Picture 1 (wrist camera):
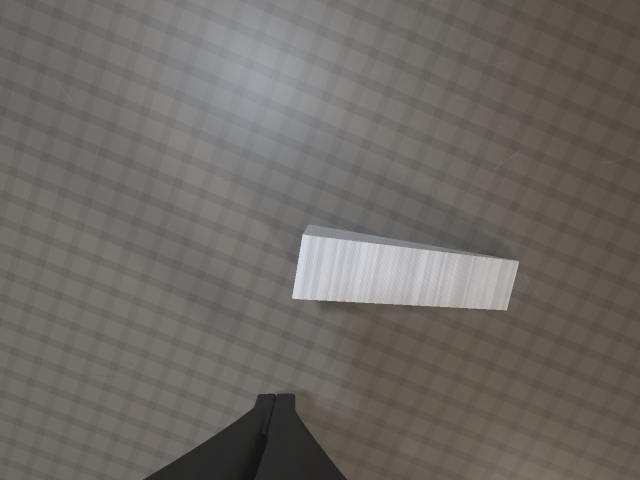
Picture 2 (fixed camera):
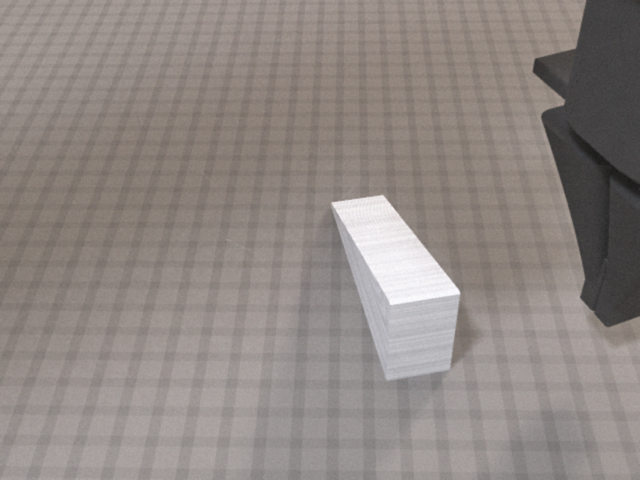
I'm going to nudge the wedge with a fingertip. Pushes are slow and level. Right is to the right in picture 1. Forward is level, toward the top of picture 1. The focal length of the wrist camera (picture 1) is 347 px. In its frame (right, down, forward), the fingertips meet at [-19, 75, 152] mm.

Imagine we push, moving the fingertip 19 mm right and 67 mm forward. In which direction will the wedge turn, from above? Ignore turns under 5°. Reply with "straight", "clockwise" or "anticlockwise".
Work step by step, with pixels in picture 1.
The push goes from [277, 411] to [320, 262].
In picture 1, it goes mostly up.
The center of mass is at [382, 267].
The push's line passes left of the center of mass.
Pushing up, left of the center of mass, turns it clockwise.
Answer: clockwise
